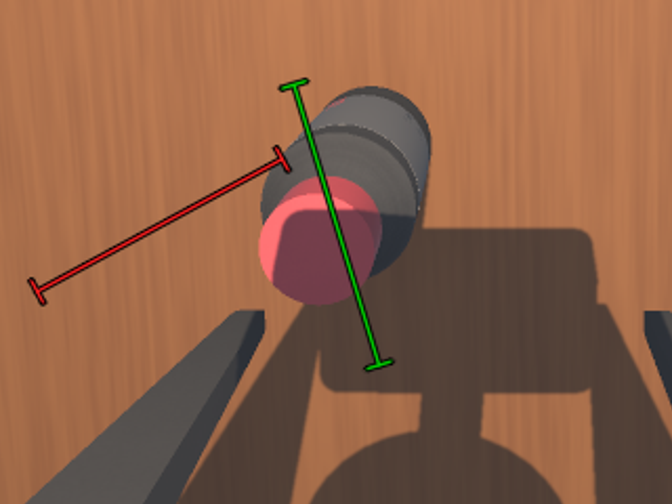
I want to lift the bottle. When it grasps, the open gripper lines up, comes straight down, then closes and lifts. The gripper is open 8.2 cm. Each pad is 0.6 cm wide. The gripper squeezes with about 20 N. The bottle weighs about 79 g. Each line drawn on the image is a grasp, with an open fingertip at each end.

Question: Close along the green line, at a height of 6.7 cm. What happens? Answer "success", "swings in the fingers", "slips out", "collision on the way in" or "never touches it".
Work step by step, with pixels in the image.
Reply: Open fingertips: (294, 84) and (379, 365)
Way in: clear.
The fingers overlap it by 2.3 cm from their tips.
Width at the pads: 3.7 cm
Once gripped, the pads press on it about 35° from head-on.
Weight: about 79 g
Center of mass: (352, 181), 0.1 cm horizontally from the middle of where it's gripped
The pads can hold that.
Answer: success
